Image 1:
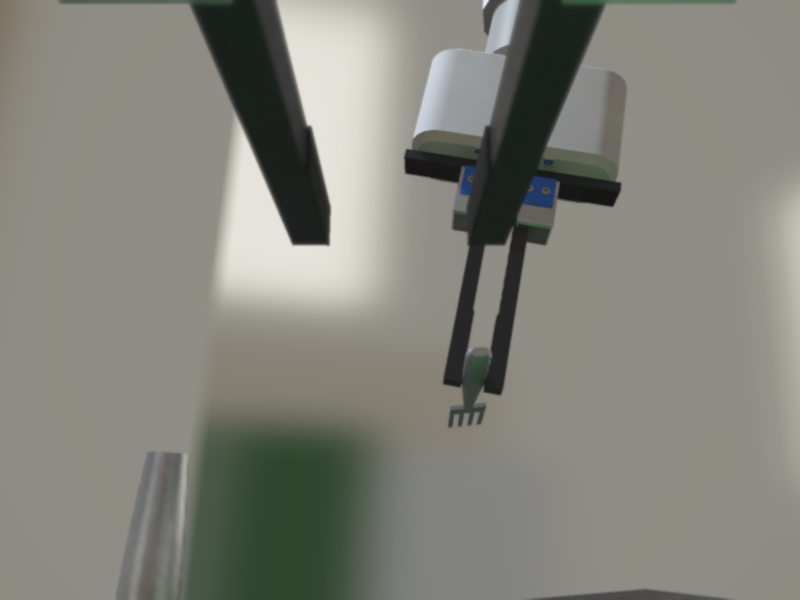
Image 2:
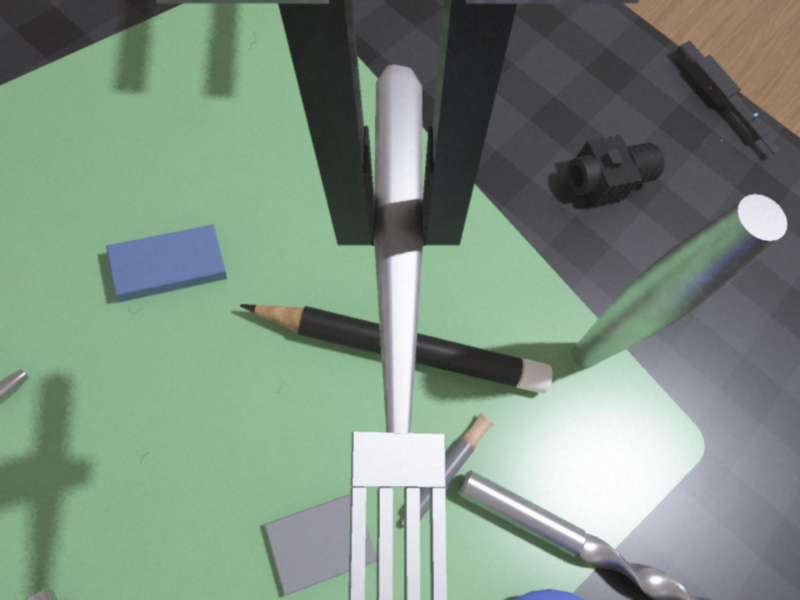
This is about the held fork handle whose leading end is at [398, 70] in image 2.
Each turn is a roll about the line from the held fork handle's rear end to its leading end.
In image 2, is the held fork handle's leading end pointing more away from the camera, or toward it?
away

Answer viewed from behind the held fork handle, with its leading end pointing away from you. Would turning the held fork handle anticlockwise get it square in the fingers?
yes

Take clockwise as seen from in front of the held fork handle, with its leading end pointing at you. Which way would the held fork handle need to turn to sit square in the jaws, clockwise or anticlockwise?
clockwise

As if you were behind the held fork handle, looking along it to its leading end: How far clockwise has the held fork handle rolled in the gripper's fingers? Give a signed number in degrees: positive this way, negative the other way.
18

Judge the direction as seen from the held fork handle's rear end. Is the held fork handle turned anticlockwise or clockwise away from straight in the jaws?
clockwise
